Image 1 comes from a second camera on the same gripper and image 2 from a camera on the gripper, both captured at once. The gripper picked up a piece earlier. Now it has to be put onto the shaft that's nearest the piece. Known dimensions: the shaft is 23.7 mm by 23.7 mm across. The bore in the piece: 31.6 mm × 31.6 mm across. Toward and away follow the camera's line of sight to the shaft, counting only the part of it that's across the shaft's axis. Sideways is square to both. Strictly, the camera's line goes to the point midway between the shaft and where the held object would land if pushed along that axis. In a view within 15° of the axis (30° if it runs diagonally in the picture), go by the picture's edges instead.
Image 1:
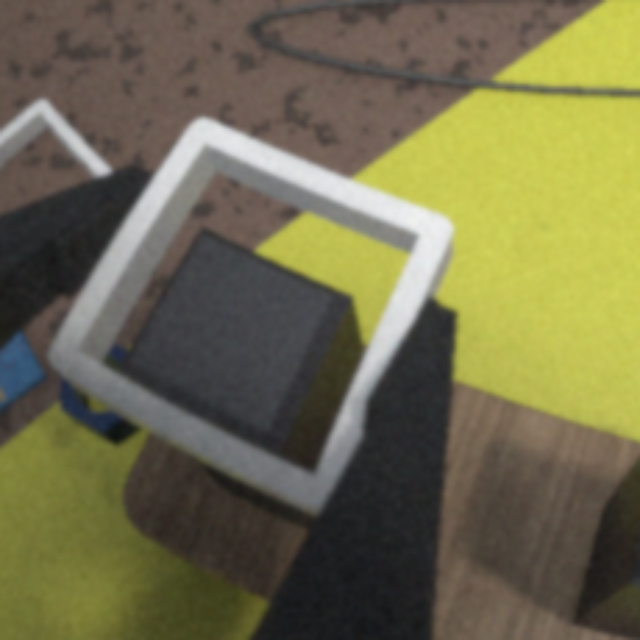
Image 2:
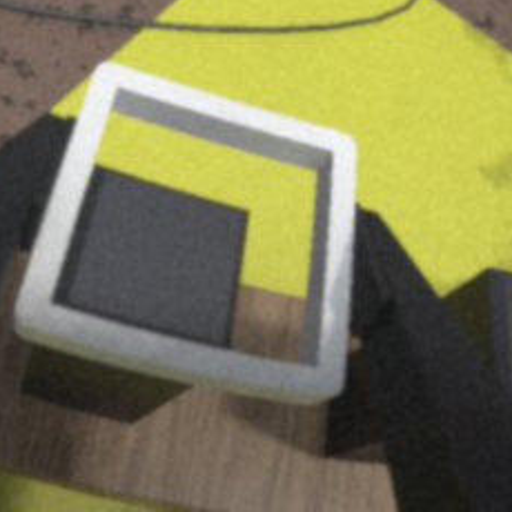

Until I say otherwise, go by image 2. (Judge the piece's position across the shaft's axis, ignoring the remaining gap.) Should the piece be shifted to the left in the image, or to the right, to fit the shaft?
It should be shifted to the left.
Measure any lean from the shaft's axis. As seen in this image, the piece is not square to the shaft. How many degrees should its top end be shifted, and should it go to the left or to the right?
2 degrees, to the right
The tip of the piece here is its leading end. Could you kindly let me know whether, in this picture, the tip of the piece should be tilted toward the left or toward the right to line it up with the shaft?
The tip should be tilted toward the left.
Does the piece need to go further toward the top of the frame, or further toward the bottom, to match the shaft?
Further toward the bottom
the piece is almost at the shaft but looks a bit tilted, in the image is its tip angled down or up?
its tip is angled up.
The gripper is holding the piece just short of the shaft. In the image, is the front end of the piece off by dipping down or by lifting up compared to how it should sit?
up
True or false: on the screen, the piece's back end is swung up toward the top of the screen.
False
